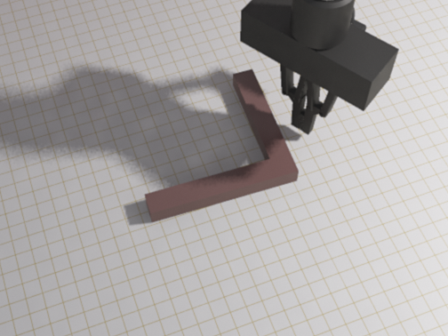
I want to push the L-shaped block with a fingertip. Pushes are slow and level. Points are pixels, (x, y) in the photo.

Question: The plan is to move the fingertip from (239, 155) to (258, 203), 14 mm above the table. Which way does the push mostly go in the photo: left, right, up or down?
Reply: down

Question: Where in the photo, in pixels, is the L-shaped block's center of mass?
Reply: (239, 156)

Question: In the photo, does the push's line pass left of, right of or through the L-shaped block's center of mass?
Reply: Through it

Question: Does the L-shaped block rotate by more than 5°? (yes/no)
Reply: no
